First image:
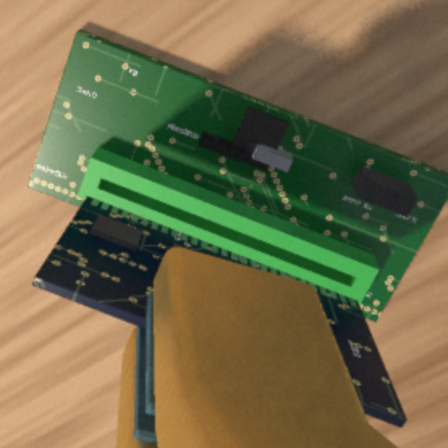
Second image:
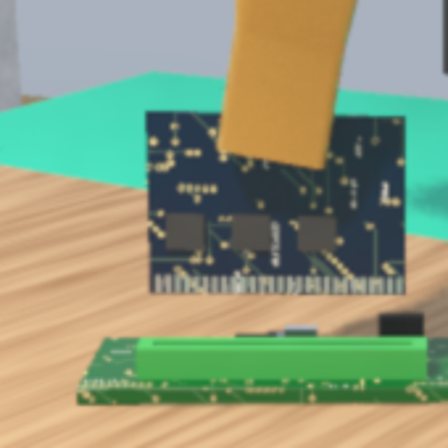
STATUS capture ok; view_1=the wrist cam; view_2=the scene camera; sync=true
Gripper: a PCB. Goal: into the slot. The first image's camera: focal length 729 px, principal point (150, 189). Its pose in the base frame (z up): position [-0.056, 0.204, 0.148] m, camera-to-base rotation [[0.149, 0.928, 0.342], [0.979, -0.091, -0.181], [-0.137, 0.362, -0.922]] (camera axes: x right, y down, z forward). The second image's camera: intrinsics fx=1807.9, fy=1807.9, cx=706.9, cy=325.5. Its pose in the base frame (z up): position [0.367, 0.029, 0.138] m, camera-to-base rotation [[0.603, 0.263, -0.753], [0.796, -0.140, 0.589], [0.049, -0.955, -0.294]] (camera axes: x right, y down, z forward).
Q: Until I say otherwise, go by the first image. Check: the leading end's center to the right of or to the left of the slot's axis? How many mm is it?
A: 0.7 mm left
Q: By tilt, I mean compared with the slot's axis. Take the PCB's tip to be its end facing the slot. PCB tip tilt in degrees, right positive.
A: -2
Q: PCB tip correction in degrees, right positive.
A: 2
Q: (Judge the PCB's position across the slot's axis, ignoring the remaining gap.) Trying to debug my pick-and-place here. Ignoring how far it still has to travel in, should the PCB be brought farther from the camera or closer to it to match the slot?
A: Farther
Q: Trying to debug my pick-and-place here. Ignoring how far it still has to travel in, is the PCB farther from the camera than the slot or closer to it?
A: Closer
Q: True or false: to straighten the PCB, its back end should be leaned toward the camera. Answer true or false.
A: false
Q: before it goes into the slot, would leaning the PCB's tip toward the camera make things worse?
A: no
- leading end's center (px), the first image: (221, 251)
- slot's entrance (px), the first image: (226, 232)
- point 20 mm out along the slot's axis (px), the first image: (222, 278)
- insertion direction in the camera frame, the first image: [0.14, -0.36, 0.92]
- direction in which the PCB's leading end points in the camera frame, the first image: [0.10, -0.27, 0.96]
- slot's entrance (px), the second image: (284, 343)
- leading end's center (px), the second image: (279, 293)
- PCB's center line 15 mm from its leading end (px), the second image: (278, 227)
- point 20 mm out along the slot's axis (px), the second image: (282, 256)
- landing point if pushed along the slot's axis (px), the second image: (280, 341)
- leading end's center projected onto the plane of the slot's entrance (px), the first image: (223, 227)
